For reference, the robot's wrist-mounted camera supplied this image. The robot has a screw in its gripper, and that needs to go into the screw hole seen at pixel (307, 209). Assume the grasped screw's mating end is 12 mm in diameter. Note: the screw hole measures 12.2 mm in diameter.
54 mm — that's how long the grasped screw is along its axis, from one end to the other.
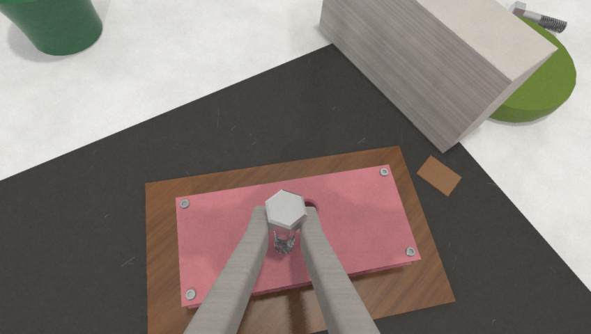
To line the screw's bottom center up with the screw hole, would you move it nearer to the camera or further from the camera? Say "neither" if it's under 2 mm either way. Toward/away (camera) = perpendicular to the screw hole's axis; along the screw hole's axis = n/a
further

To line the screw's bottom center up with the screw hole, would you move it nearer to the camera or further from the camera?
further

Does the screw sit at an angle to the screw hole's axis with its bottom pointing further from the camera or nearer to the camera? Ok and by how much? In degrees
nearer, 6°

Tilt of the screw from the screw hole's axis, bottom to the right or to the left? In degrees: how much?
right, 2°

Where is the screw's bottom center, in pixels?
(284, 245)

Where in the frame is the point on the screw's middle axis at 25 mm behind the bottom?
(284, 230)

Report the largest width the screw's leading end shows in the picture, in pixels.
19 px

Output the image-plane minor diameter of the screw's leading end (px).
18 px

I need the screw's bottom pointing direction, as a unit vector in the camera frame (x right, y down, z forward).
[-0.05, 0.52, 0.85]

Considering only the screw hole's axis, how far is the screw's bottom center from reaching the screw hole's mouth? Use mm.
0.7 mm

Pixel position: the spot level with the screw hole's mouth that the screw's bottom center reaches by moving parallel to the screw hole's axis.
(283, 245)

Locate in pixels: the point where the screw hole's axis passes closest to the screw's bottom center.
(307, 209)
